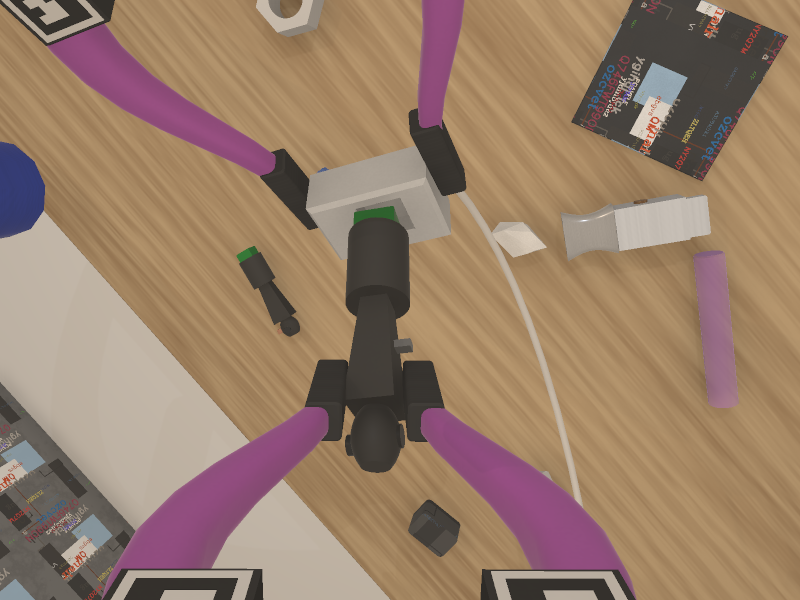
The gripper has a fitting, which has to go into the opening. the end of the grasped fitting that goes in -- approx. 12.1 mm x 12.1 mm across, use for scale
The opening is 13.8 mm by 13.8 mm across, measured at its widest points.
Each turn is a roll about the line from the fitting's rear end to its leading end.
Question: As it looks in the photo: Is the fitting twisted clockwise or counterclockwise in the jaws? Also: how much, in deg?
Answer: 15° counterclockwise
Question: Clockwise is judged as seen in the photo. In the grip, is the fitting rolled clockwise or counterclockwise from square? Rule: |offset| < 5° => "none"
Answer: counterclockwise
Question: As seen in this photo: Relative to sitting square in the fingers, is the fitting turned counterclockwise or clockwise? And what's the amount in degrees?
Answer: 15° counterclockwise
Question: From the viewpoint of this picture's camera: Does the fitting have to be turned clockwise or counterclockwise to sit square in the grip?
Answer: clockwise
